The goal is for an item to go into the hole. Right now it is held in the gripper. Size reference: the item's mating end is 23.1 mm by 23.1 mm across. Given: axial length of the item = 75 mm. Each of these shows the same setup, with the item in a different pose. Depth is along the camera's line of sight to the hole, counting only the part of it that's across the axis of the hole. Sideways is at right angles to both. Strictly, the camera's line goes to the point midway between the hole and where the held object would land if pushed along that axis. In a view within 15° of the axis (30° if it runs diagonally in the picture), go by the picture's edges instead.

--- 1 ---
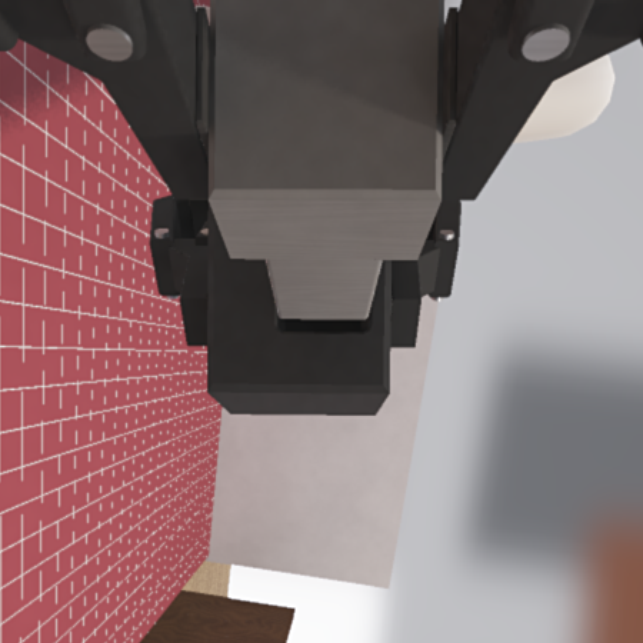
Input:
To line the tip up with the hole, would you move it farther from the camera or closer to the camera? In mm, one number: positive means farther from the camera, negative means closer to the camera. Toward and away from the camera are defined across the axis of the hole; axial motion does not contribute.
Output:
0
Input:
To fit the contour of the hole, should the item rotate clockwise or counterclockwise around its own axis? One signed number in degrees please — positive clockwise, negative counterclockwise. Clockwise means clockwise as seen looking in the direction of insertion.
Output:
0
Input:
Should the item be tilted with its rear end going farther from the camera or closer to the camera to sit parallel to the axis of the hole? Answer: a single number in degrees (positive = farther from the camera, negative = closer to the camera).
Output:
0
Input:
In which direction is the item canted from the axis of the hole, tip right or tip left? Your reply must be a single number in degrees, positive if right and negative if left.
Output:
0
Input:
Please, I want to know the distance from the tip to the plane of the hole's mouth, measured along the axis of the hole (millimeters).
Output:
7

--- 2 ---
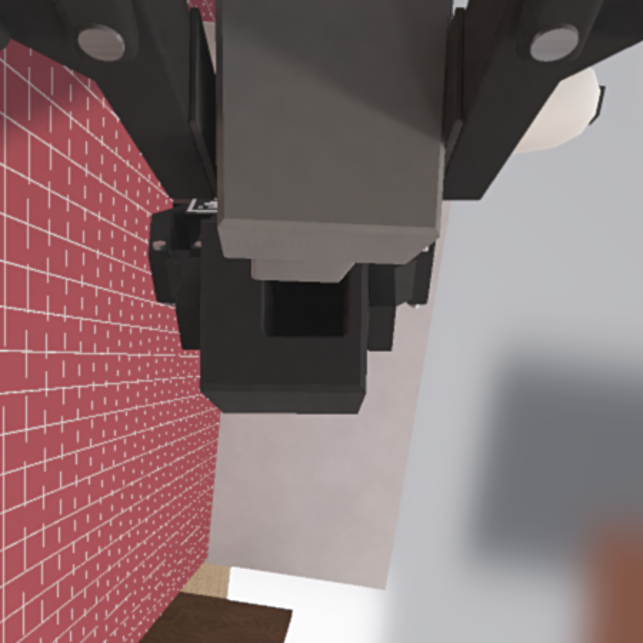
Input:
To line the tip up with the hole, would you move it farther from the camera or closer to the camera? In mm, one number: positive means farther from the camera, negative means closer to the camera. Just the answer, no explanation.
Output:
-7
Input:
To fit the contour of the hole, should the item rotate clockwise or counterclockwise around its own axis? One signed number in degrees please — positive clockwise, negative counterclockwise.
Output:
0
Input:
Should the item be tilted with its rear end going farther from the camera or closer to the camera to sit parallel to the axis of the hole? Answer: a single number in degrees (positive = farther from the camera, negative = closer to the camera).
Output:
11
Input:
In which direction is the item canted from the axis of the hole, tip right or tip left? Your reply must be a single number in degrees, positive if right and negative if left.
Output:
-5
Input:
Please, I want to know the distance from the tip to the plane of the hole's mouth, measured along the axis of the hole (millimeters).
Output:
24

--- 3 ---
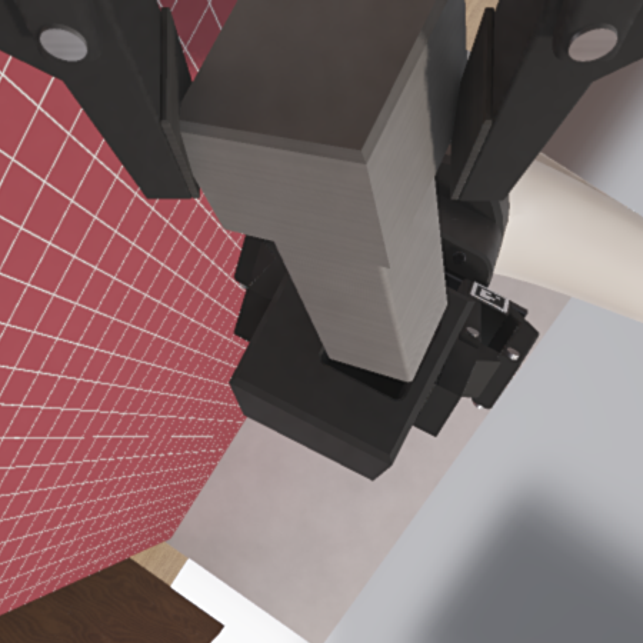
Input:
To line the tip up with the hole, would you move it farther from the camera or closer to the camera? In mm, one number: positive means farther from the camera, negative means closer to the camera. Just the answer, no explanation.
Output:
2
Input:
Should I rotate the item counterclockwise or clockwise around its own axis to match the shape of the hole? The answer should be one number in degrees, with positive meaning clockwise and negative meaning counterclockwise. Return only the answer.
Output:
3
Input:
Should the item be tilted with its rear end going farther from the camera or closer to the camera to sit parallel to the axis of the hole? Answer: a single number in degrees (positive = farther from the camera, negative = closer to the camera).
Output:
-6
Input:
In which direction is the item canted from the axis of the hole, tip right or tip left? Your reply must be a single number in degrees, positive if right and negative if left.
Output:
20
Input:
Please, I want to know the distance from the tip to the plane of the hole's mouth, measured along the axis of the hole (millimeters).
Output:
12

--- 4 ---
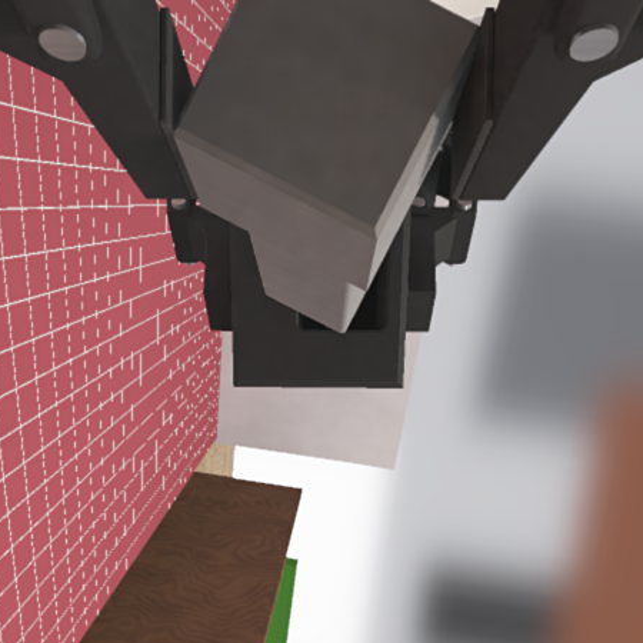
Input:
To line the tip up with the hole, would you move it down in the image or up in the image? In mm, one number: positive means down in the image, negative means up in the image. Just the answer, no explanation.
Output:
0
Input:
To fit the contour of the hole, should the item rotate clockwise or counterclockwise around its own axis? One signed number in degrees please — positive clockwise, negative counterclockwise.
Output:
-27
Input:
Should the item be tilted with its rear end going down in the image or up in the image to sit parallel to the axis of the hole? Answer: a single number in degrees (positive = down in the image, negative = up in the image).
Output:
13
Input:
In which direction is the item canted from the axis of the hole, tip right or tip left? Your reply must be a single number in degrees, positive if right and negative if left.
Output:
0
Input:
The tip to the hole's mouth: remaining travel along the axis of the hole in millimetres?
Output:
Unclear when looking along the axis: about 9 to 29 mm. A look from the side would help.

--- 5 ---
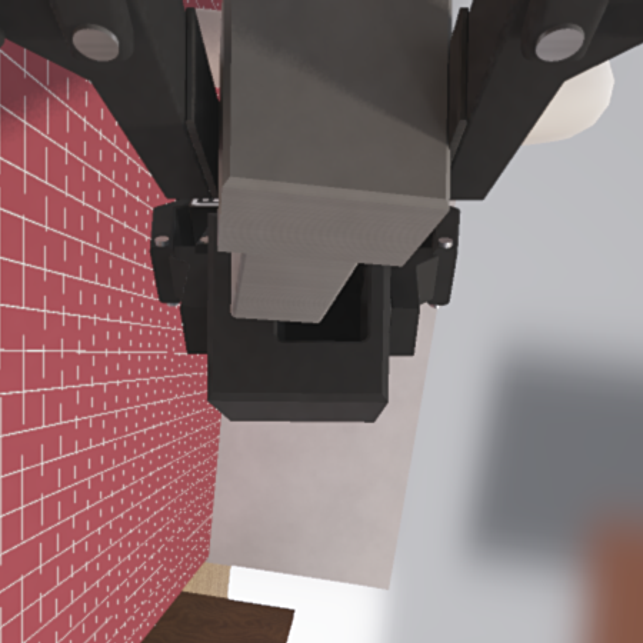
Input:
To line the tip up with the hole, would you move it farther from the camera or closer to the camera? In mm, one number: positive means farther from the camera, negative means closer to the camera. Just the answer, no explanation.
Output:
-3
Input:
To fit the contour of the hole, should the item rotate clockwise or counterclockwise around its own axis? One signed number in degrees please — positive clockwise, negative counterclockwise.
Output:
0
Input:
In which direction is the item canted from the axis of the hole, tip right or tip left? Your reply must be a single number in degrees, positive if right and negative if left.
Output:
-11
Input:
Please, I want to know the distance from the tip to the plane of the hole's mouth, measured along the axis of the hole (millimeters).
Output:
9

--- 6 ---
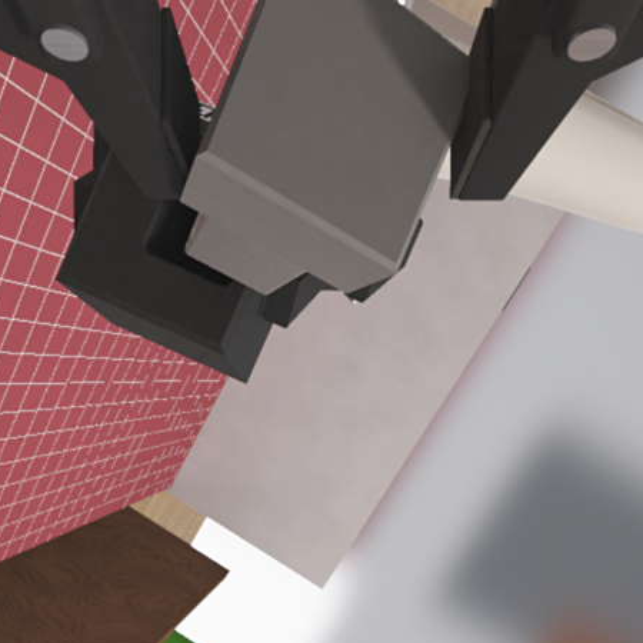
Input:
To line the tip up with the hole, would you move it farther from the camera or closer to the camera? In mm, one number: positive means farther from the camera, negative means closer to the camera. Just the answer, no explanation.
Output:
8
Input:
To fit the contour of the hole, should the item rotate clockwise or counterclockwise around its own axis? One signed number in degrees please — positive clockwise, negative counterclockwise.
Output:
1
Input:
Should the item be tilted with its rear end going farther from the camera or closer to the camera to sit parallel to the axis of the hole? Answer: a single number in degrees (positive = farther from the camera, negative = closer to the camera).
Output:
16
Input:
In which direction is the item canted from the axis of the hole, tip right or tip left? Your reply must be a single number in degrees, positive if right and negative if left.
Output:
-14
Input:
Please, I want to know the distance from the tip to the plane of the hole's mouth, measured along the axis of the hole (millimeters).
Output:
6
